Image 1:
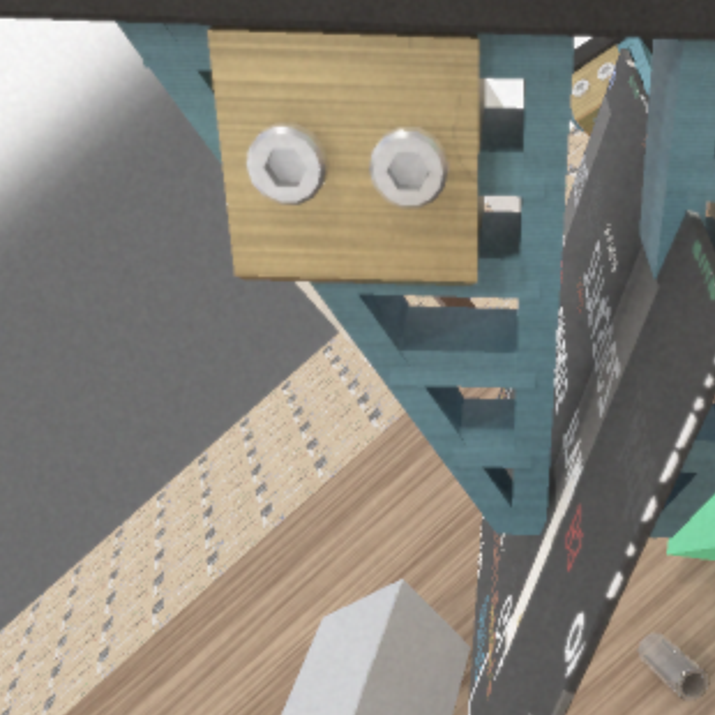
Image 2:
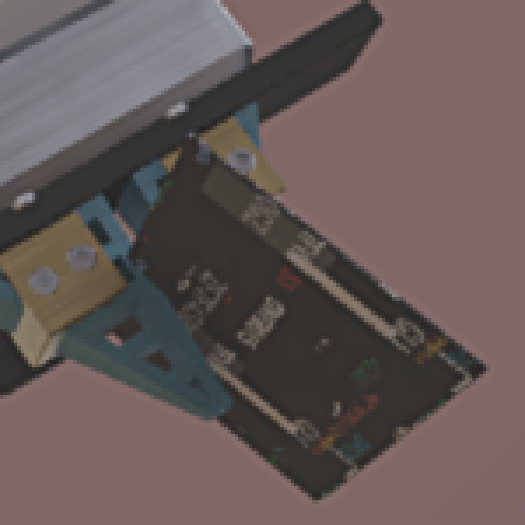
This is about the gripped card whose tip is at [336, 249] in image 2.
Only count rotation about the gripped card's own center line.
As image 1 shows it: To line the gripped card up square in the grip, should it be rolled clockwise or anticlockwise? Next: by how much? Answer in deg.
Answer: 16.5° anticlockwise
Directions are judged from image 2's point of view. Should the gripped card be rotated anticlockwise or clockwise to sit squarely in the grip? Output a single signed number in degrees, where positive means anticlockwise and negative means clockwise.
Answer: -16.5
